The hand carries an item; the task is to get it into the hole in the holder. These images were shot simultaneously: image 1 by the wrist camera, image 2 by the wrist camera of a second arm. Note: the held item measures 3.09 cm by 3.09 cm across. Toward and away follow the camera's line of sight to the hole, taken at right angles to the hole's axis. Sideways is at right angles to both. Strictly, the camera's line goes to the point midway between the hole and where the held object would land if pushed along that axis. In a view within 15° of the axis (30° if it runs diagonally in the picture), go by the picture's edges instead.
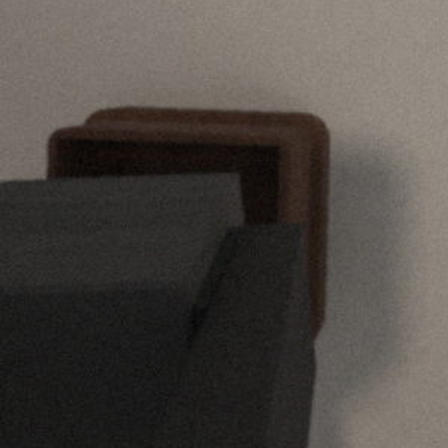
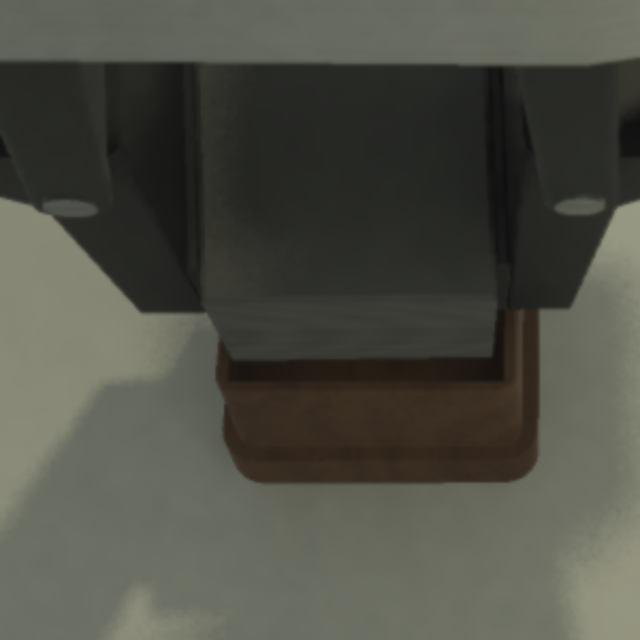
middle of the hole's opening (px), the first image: [165, 253]
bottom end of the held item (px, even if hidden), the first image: [140, 272]
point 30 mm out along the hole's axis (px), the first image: [58, 319]
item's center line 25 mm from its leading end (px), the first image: [65, 397]
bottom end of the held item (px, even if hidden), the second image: [359, 235]
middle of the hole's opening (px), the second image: [371, 265]
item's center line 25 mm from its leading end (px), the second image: [346, 163]
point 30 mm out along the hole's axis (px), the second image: [336, 108]
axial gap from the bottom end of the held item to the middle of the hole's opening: 8 mm
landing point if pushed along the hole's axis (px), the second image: [368, 271]
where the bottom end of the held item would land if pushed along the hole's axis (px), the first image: [162, 258]

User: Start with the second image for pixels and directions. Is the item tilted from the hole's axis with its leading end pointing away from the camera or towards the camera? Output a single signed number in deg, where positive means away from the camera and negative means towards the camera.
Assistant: 18

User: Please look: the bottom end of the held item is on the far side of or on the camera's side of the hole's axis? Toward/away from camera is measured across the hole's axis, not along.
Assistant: camera's side

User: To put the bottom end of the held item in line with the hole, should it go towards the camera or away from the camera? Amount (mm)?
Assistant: away, 1 mm

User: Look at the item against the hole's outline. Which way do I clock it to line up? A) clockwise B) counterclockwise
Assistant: A

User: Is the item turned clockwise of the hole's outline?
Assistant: No.
